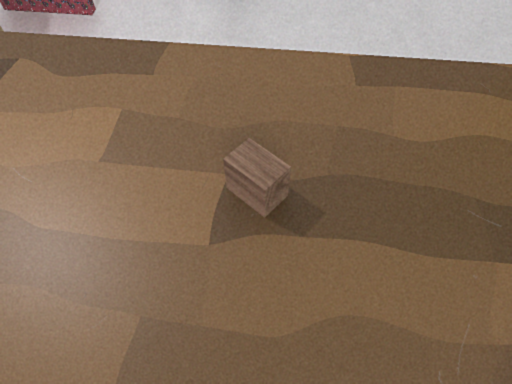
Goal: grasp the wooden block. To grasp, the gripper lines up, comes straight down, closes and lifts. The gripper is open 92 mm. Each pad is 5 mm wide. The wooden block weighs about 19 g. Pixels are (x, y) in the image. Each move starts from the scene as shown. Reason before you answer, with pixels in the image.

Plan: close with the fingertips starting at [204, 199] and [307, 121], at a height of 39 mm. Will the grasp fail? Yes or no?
Way in: clear.
Between the pads: nothing. They close 6 mm short of it.
Answer: Yes

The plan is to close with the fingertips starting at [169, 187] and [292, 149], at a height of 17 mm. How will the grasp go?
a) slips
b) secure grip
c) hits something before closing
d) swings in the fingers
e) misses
Way in: clear.
The fingers overlap it by 16 mm from their tips.
They meet a corner or a slope.
That's too steep for friction to hold.
Answer: a

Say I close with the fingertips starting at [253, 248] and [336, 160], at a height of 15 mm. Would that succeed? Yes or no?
Way in: clear.
Between the pads: nothing. They close 11 mm to the side of it.
Answer: No

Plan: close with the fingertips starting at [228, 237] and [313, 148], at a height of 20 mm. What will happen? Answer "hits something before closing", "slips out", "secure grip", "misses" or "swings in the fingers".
Way in: clear.
The fingers overlap it by 13 mm from their tips.
Width at the pads: 24 mm
Once gripped, the pads press on it head-on.
Weight: about 19 g
Center of mass: [256, 177], 18 mm horizontally from the middle of where it's gripped
The pads can hold that.
Answer: secure grip

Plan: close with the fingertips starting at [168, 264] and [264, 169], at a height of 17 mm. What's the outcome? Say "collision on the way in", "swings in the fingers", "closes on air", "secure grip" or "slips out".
Way in: a finger hits the wooden block at [264, 151].
Answer: collision on the way in

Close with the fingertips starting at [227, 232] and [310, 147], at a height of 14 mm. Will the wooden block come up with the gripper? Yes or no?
Way in: clear.
The fingers overlap it by 19 mm from their tips.
Width at the pads: 24 mm
Once gripped, the pads press on it head-on.
Weight: about 19 g
Center of mass: [256, 177], 12 mm horizontally from the middle of where it's gripped
The pads can hold that.
Answer: Yes
